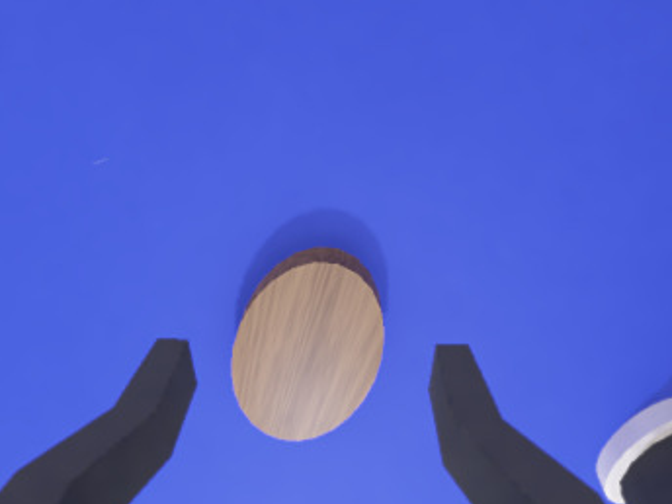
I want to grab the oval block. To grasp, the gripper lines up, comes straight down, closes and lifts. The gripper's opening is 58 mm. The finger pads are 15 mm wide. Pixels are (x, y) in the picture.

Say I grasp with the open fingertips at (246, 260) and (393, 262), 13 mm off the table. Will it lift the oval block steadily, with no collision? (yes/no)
no
